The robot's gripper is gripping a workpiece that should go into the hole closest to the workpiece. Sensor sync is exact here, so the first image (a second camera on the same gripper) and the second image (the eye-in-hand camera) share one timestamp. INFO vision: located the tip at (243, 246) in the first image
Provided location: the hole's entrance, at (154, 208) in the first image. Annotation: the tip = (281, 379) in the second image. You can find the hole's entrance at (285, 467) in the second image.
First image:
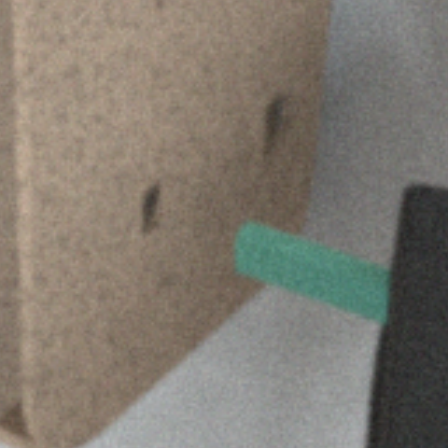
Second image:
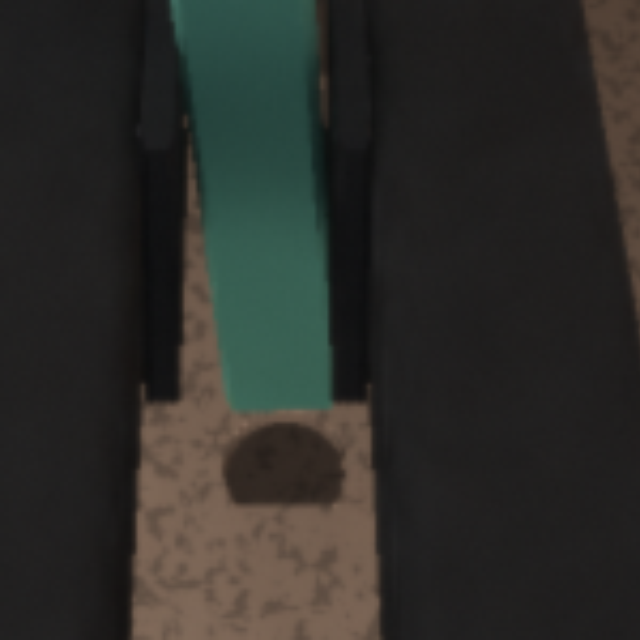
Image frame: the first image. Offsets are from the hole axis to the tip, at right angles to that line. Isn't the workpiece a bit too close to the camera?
Yes
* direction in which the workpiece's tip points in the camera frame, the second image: [0.05, 0.64, 0.77]
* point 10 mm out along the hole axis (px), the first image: (209, 229)
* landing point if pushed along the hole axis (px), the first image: (150, 210)
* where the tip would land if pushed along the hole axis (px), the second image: (285, 479)
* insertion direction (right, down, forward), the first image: [-0.90, -0.30, 0.31]
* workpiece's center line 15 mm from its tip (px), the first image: (334, 278)
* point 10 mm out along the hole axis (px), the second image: (282, 407)
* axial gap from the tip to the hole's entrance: 16.4 mm
